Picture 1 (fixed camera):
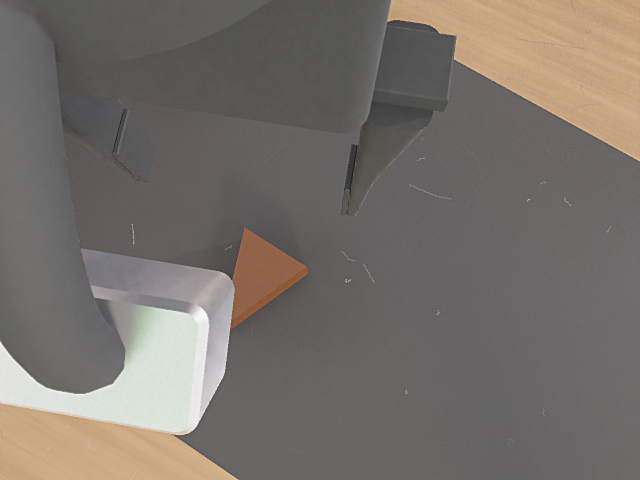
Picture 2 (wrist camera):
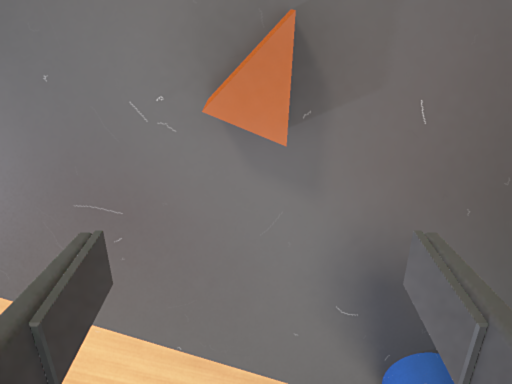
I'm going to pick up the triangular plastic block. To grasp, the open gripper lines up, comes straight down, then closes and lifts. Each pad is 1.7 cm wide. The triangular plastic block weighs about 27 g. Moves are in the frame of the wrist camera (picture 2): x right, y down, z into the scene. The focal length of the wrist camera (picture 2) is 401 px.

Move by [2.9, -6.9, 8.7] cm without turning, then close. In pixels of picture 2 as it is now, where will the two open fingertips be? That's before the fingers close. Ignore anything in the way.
[234, 86] and [399, 86]

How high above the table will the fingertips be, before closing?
0.8 cm

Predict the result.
A finger hits the triangular plastic block on the way in.

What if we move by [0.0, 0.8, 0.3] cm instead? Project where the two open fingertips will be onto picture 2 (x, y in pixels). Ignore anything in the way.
[113, 284] and [403, 285]

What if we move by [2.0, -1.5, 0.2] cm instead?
[185, 201] and [478, 201]

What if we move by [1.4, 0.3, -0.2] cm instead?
[159, 269] and [462, 270]

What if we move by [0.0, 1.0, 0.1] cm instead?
[110, 292] and [406, 292]

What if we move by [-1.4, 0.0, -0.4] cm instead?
[49, 260] and [359, 260]

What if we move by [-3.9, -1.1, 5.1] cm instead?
[58, 207] and [261, 207]

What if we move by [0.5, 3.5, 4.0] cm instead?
[163, 335] and [380, 335]

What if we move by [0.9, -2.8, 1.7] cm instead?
[158, 157] and [417, 156]
